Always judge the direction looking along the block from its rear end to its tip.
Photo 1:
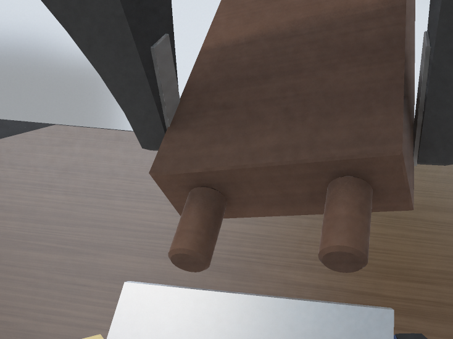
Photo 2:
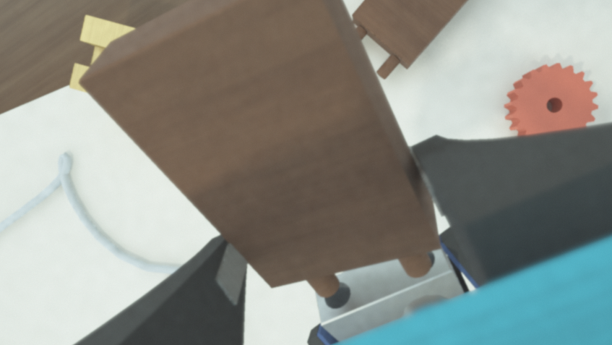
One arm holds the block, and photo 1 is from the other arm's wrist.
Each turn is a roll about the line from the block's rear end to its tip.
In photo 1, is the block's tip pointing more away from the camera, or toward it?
toward

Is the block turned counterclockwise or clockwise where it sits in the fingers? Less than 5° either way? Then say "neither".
clockwise
